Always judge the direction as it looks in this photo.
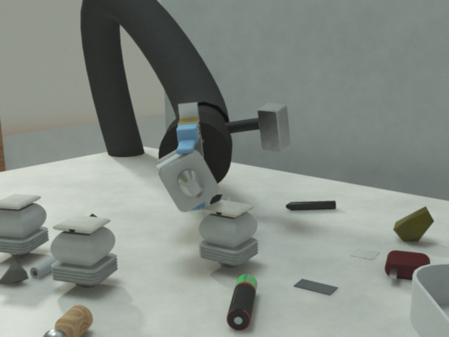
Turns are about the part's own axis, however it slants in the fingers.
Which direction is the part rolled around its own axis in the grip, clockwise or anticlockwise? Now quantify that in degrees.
anticlockwise, 20.9 degrees
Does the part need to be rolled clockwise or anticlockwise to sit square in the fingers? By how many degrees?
clockwise, 20.9 degrees
